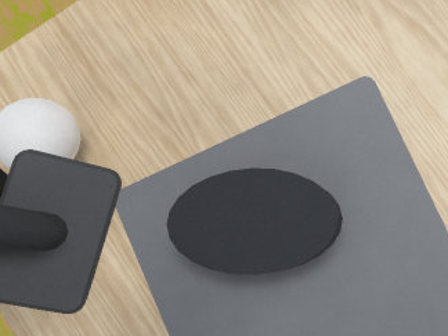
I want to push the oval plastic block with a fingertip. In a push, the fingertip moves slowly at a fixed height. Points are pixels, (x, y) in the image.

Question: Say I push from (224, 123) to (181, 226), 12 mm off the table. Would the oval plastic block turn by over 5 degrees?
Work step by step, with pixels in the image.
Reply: In the image, it goes mostly down.
The center of mass is at (257, 221).
The push's line passes left of the center of mass.
Pushing down, left of the center of mass, turns it counterclockwise.
Answer: Yes.
